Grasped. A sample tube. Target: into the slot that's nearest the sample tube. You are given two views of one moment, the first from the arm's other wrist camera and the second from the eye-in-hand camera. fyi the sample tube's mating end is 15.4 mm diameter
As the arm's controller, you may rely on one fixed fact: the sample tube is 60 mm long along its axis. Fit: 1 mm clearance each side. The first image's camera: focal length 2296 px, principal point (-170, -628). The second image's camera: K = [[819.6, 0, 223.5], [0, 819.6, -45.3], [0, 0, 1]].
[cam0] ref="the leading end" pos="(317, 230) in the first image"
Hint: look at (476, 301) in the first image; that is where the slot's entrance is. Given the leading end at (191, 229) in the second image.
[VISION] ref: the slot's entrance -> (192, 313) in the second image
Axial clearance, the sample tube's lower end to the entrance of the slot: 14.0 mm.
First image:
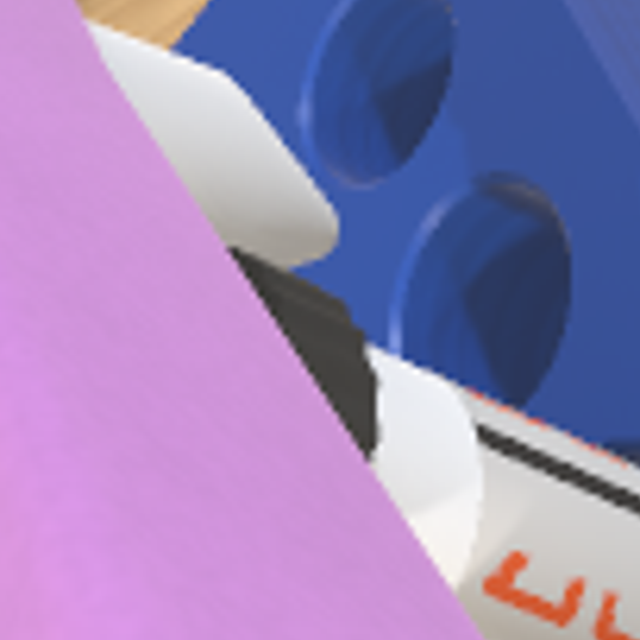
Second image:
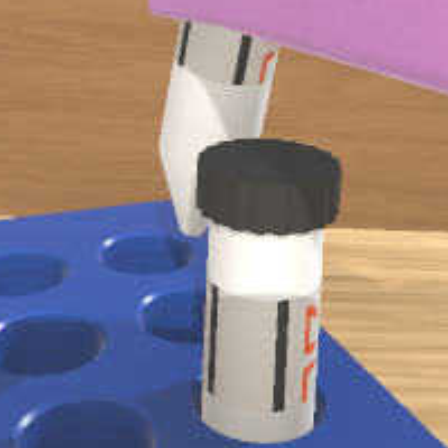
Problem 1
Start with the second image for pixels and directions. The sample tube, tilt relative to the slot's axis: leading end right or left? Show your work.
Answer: Leading end at (191, 229)
30 mm back along its center line: (224, 59)
If it were straight, that would be at (199, 47)
The difference has a component of 25.7 px right
At about 6.38 px/mm, that's 25.7 / 6.38 = 4.0 mm
Its tail end leans asin(4.0 / 30) = 8° that way, so its leading end points left
Answer: Left
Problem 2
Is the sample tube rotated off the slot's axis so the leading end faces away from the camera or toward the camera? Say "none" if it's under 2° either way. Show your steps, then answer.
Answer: If it were straight, the sample tube would be seen about 67° from end-on
It's seen about 57° from end-on
Its tail end leans 67 - 57 = 10° toward the camera, so its leading end points away from the camera
Answer: Away
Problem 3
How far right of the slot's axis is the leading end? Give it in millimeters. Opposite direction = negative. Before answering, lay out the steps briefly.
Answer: Leading end at (191, 229), slot at (192, 313)
Gap along the axis ≈ 14.0 mm
Pushed straight in, it lands at (188, 312)
Its miss has a component of 4.6 px left
Scale that way ≈ 6.1 px/mm
Offset = 4.6 / 6.1 = 0.8 mm
Answer: -0.8
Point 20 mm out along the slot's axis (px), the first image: (256, 198)
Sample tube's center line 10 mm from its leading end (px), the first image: (219, 196)
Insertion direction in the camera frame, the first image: [0.84, 0.47, 0.28]
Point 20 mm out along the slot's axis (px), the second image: (197, 194)
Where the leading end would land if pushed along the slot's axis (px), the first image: (469, 301)
